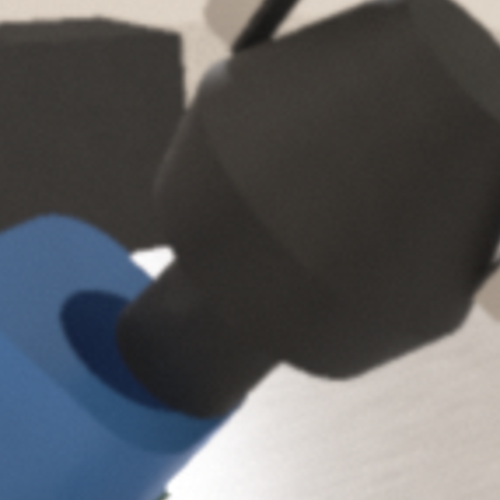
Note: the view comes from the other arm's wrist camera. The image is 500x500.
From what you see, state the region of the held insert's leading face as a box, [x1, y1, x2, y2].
[115, 310, 229, 419]

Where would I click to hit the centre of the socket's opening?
[133, 350]

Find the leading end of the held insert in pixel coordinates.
[174, 364]

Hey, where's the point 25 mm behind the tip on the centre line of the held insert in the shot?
[260, 279]

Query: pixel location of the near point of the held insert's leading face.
[150, 393]

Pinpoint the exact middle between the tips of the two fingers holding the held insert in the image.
[362, 172]

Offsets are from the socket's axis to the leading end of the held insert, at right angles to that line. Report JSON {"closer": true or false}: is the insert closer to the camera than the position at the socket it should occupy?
{"closer": false}

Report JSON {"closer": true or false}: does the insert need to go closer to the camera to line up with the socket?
{"closer": true}

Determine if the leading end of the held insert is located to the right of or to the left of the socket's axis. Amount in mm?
right, 6.8 mm

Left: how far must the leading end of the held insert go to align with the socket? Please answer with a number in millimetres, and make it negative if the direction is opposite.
6.8

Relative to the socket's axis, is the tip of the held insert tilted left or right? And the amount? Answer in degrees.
left, 4°

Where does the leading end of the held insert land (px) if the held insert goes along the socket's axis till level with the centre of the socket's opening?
[170, 368]

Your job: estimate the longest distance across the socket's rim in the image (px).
167 px

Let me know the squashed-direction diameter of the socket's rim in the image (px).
85 px
